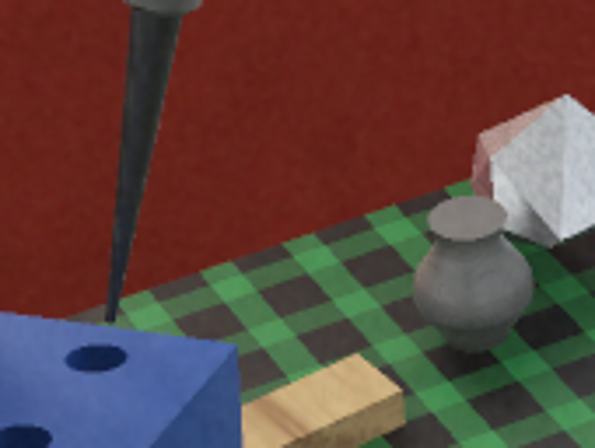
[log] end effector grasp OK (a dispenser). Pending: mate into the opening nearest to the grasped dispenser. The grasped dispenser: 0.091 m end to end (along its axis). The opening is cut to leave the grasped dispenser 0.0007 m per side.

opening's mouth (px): [96, 358]
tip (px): [110, 320]
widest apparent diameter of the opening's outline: 63 px
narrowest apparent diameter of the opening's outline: 28 px
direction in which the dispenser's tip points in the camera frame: [-0.17, 0.82, 0.55]
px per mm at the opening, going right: 7.7
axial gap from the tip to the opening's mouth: 2 mm
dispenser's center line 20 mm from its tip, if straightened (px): [99, 180]
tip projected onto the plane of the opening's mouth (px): [111, 337]

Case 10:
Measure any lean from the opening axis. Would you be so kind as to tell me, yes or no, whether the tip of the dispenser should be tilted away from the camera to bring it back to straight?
No

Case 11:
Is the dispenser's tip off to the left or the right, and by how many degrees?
The left, 11.6°

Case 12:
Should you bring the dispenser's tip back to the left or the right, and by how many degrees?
The right, 11.6°

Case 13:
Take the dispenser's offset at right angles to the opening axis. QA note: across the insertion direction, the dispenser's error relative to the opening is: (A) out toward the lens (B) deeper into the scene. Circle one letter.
B

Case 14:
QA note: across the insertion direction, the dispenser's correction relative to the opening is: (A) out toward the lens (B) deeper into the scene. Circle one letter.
A
